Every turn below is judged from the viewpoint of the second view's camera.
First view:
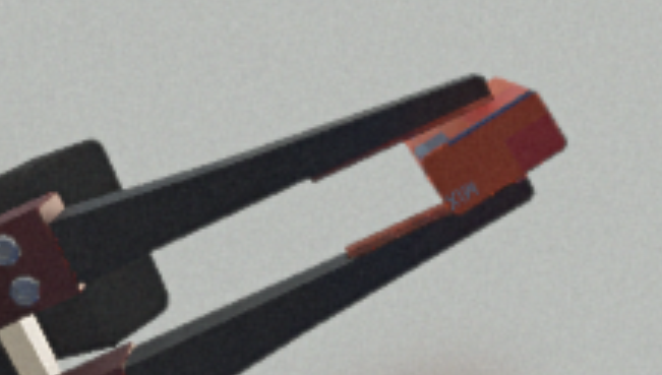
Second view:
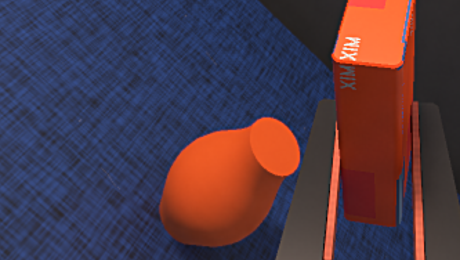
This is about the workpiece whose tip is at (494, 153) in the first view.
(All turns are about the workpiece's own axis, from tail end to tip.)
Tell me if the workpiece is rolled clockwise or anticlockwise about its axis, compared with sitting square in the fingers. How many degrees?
7° clockwise
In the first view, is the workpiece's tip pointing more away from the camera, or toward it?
toward
